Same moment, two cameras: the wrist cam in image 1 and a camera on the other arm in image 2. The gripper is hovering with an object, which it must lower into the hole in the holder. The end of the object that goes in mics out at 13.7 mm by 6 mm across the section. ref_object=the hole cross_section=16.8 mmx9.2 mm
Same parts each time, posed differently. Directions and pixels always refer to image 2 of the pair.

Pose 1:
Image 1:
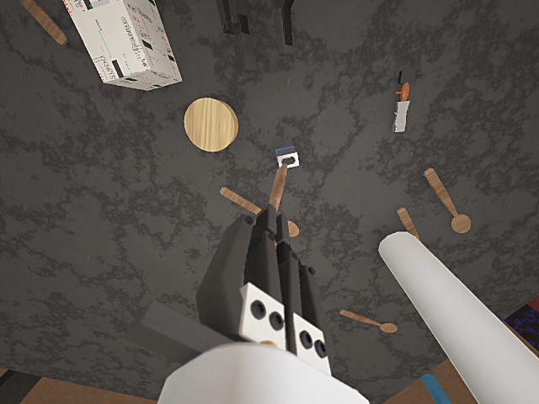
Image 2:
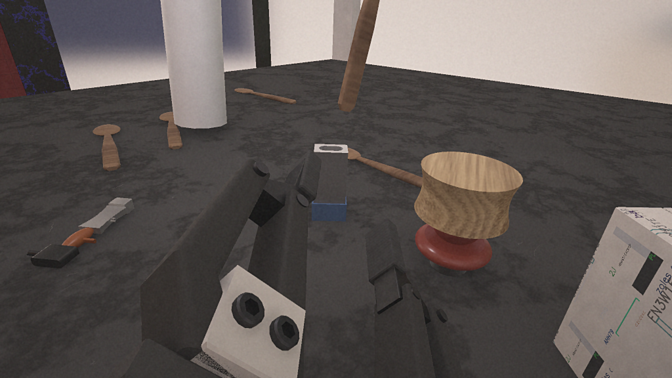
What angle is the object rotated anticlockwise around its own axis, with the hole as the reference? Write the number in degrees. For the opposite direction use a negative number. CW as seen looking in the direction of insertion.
40
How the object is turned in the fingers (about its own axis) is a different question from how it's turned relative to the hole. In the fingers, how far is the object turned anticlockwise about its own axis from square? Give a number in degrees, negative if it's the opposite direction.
6
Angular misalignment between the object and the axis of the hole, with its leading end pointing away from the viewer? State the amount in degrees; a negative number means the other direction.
-10
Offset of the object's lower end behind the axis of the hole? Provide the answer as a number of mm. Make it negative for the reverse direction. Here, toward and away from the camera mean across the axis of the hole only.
-1
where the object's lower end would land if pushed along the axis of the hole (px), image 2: (342, 149)

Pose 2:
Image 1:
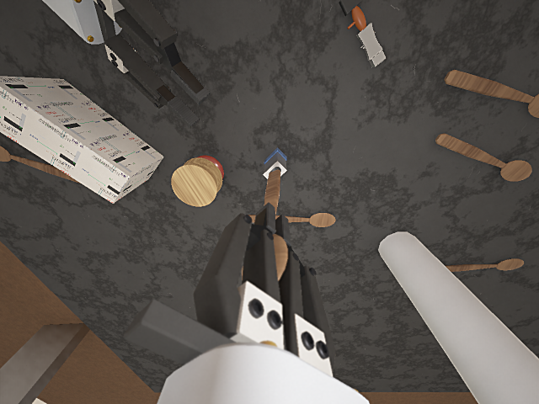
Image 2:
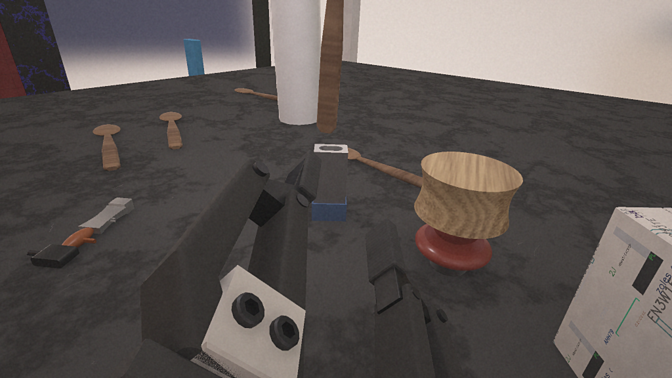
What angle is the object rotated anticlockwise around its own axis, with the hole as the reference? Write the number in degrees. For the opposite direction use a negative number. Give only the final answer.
-20
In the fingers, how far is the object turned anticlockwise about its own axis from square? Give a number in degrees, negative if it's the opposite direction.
-20
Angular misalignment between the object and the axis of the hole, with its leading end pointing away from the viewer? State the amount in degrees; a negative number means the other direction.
0
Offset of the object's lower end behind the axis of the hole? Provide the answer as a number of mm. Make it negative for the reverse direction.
-4
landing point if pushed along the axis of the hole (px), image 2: (325, 149)

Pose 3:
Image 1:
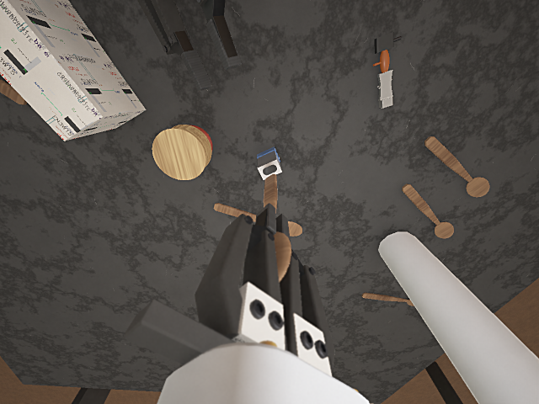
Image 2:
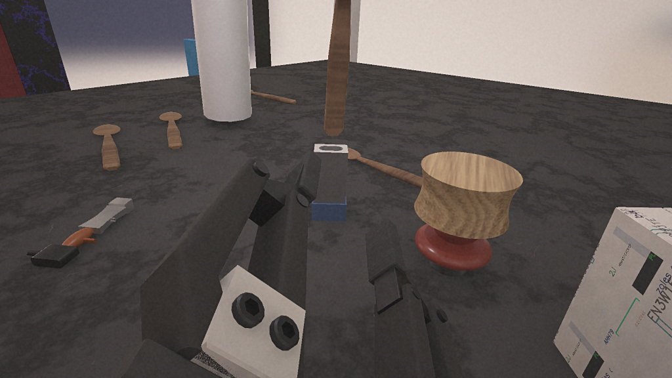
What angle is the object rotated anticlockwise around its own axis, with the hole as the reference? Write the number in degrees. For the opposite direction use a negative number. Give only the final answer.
9
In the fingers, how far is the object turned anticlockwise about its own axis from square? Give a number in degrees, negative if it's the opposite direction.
-12
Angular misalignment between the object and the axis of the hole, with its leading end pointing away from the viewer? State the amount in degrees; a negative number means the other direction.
2
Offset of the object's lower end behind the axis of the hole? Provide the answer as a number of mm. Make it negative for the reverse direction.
5
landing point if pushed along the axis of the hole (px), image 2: (332, 145)

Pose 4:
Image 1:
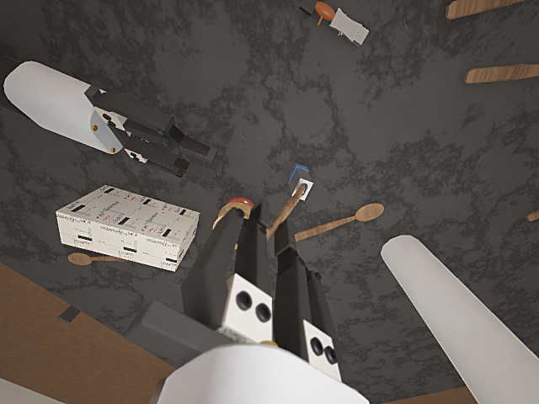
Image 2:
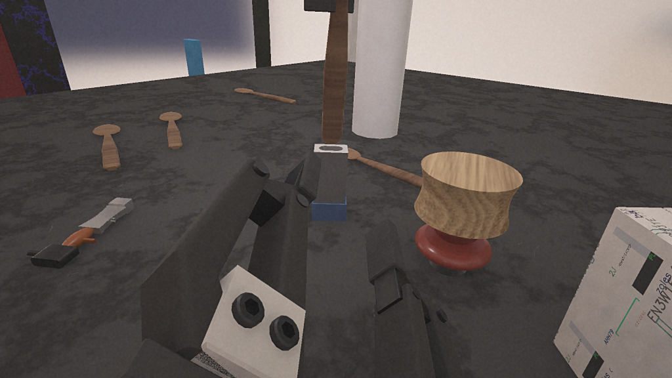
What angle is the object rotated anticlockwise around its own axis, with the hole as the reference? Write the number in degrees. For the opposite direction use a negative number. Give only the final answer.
2
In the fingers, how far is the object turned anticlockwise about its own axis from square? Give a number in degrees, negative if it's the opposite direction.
28
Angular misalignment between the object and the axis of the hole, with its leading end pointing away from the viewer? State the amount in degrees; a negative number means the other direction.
21
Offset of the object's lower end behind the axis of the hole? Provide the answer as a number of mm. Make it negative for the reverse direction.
-2
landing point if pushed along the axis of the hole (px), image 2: (331, 149)
